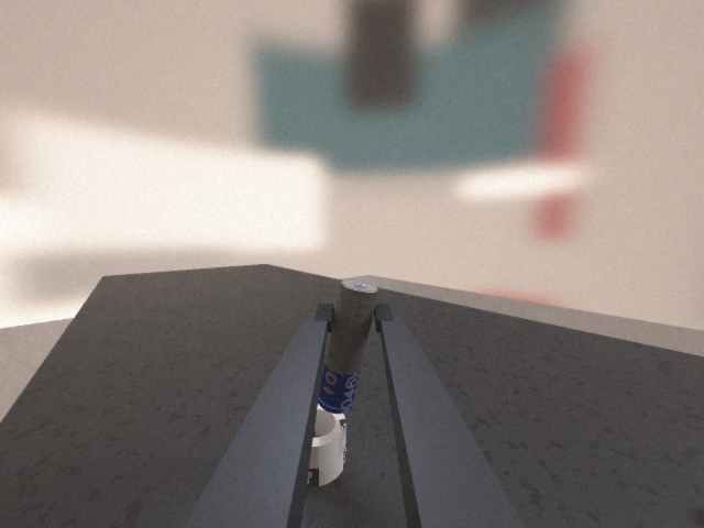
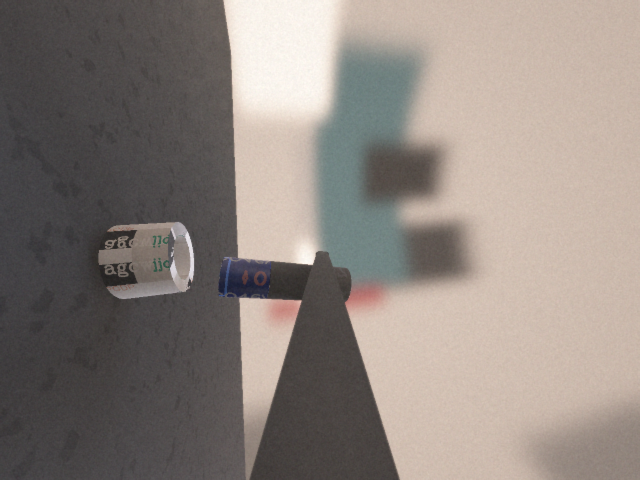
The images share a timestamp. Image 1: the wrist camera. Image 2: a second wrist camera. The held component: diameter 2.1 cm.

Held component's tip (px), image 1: (335, 400)
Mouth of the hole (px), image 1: (316, 422)
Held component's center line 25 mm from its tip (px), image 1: (343, 362)
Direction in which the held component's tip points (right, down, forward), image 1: [-0.20, 0.96, 0.18]
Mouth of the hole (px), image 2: (182, 256)
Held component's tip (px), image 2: (221, 276)
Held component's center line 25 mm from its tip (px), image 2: (270, 279)
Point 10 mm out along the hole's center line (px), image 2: (204, 254)
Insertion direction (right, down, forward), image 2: [-0.97, 0.09, -0.24]
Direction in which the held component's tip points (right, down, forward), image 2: [-0.95, -0.11, -0.28]
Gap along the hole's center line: 17 mm
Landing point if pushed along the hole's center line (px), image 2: (185, 280)
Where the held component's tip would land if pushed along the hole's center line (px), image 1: (335, 427)
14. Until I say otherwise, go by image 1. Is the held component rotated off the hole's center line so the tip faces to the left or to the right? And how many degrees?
11° left
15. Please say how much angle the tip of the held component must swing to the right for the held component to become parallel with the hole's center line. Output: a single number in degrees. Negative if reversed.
11
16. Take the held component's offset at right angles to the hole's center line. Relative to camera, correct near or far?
Far
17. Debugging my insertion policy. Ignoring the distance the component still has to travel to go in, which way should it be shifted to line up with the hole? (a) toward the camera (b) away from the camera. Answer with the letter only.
b
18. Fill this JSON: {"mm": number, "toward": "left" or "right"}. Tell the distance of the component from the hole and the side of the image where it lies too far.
{"mm": 11, "toward": "right"}
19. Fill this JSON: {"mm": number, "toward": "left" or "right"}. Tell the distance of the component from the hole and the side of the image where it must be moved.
{"mm": 11, "toward": "left"}
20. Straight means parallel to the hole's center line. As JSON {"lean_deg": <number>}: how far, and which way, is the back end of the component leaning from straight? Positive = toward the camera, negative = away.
{"lean_deg": 3}
